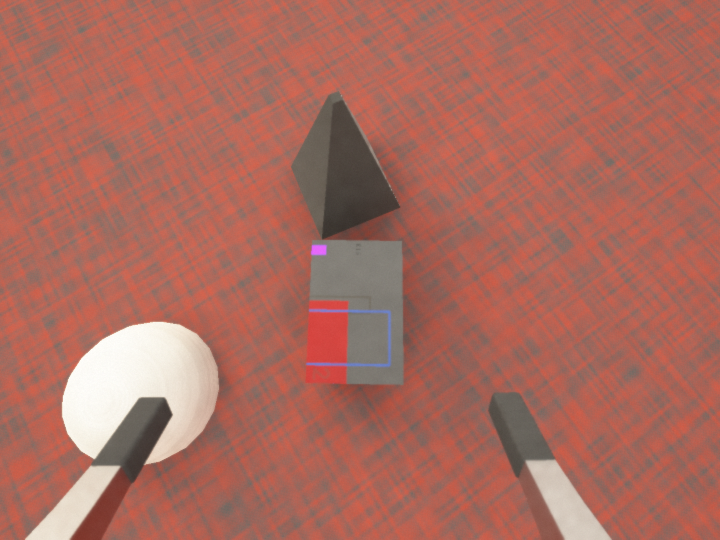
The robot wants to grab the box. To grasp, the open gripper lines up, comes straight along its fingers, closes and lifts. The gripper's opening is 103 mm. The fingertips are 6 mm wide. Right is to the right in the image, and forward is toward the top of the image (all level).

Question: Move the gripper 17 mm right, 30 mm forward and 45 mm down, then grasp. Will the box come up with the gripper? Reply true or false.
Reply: true
